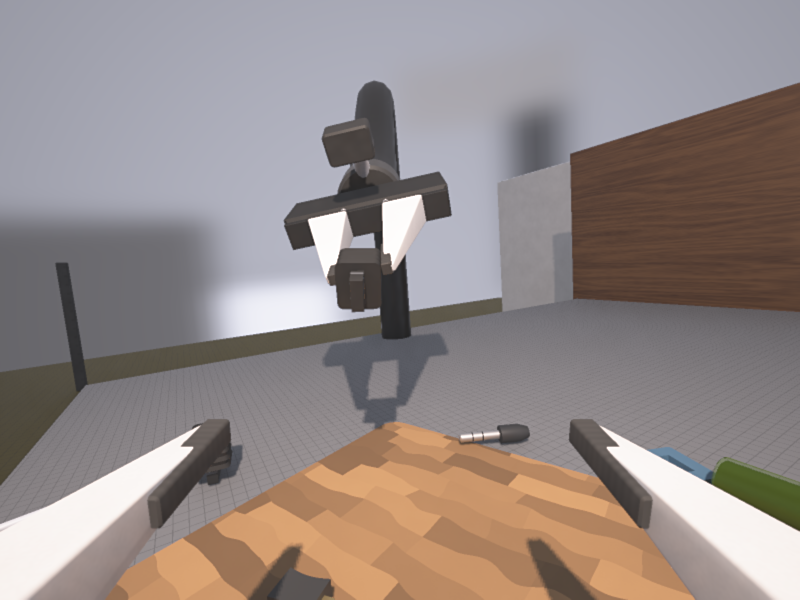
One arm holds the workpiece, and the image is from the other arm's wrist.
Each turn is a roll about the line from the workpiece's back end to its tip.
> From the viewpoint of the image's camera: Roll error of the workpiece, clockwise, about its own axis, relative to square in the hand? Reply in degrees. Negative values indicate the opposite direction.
12.2
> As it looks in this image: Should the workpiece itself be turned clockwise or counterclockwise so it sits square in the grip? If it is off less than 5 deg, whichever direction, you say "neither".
counterclockwise
